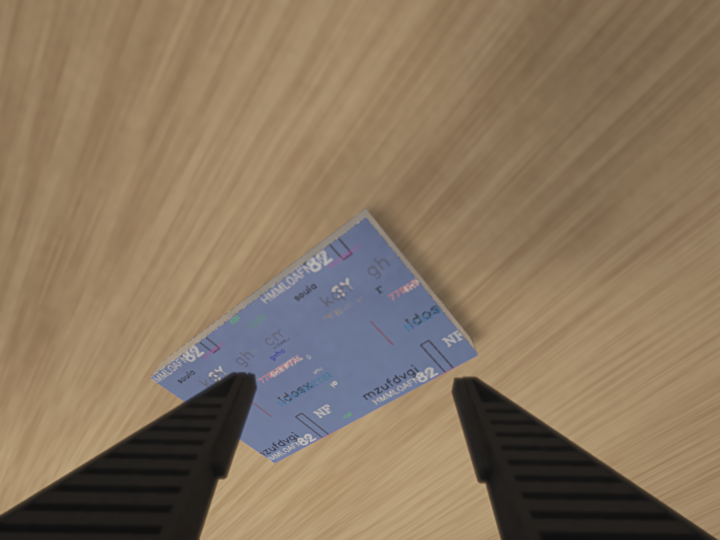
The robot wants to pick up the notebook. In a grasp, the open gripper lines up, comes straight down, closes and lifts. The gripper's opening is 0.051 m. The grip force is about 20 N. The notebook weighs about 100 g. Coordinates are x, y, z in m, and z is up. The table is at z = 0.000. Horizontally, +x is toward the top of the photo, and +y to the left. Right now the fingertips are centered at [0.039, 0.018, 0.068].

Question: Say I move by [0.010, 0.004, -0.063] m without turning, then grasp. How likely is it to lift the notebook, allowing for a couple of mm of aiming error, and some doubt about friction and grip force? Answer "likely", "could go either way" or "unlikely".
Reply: unlikely
